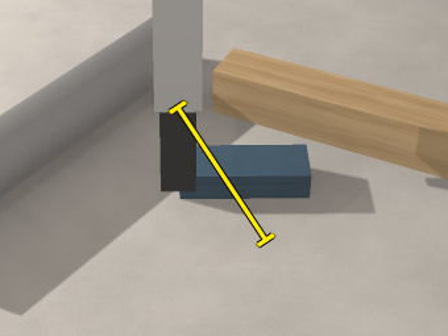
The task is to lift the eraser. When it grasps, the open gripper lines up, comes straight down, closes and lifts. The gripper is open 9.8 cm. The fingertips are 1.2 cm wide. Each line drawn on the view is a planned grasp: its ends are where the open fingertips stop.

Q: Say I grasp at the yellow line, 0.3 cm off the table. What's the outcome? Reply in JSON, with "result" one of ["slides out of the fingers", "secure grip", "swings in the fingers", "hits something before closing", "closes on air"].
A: {"result": "secure grip"}
